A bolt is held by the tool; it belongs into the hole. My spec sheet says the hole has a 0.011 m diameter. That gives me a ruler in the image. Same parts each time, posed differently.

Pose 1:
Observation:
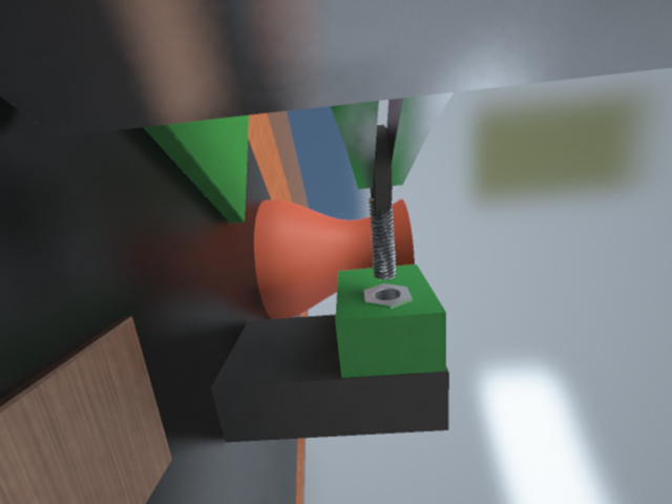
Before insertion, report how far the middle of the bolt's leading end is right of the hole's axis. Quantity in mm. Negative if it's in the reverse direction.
-0.5
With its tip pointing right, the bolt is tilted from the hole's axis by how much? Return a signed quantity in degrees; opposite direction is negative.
0
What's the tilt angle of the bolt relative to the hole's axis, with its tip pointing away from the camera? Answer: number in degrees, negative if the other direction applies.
0
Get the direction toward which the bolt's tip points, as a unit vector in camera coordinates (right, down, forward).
[0.10, 0.95, 0.30]

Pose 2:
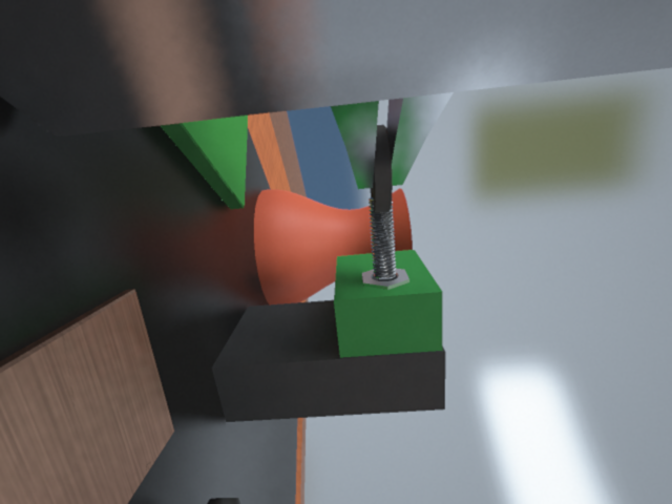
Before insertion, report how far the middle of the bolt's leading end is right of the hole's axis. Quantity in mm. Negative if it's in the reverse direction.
0.0
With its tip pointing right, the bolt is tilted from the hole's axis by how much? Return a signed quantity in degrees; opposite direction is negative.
0
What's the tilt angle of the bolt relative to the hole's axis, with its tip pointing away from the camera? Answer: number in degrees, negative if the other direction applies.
0
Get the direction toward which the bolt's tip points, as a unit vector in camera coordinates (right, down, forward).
[0.10, 0.95, 0.31]

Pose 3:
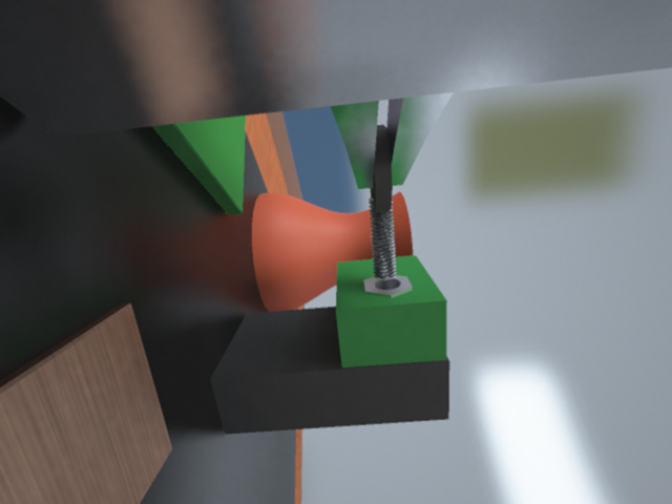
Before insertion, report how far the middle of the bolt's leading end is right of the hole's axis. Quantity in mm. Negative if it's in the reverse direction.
-0.7
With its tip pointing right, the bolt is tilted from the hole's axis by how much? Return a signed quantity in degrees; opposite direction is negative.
0
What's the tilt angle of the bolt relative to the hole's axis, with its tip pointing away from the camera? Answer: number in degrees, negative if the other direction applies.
-1
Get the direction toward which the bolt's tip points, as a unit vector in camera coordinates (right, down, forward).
[0.10, 0.95, 0.30]

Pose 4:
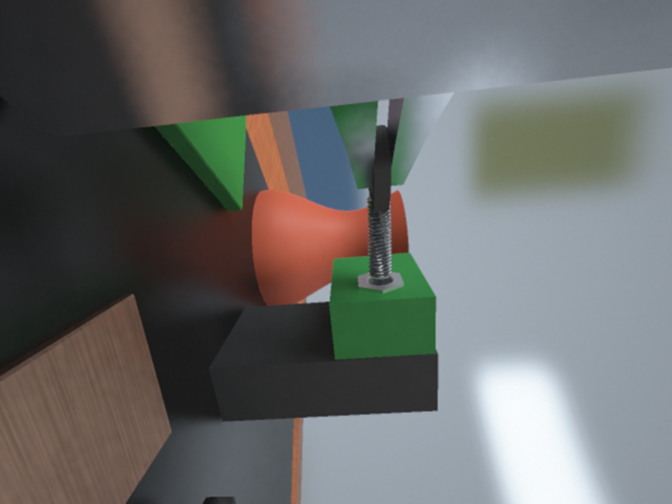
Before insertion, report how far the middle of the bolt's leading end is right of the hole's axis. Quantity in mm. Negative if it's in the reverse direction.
0.2
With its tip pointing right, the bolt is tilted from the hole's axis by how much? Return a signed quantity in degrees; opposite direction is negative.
-2
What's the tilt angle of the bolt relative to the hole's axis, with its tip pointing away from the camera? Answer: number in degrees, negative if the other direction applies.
1
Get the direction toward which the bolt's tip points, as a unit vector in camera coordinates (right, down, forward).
[0.06, 0.94, 0.34]

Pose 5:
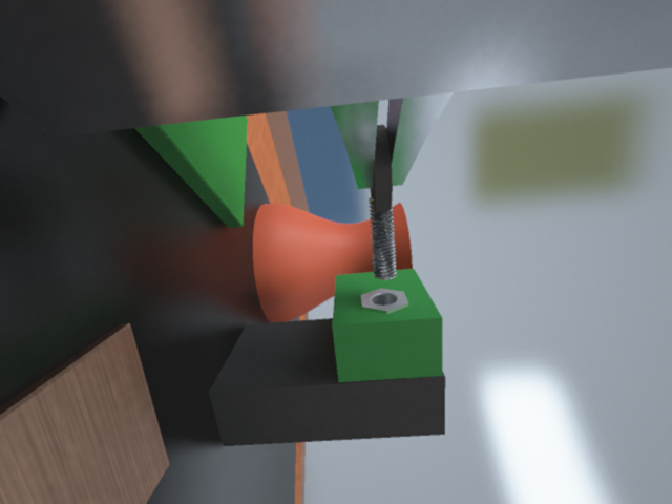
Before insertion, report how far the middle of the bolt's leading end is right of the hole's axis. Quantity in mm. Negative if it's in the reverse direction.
1.1
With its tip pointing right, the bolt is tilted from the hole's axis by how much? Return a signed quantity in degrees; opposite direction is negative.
0
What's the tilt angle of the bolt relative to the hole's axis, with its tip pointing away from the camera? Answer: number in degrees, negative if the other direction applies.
0
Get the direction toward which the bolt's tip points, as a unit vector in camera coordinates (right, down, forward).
[0.10, 0.95, 0.30]

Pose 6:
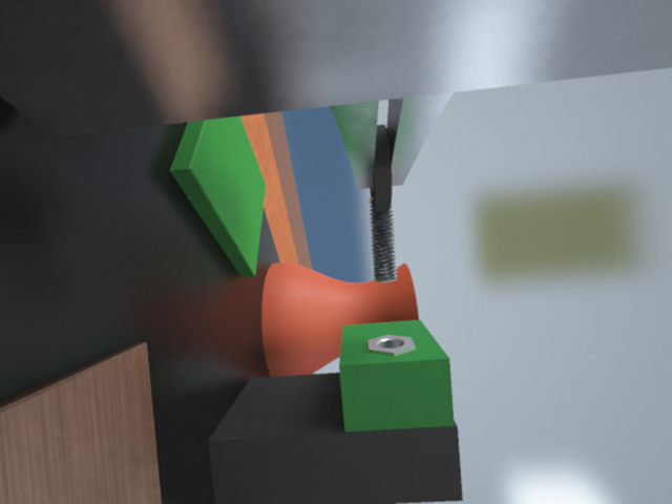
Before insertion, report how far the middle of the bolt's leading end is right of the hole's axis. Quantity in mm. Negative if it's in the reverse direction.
0.0
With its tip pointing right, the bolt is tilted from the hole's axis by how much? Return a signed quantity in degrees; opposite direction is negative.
-1
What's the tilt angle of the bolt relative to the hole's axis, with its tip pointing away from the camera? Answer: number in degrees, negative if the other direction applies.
7
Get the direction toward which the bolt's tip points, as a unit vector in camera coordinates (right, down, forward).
[0.09, 0.98, 0.19]
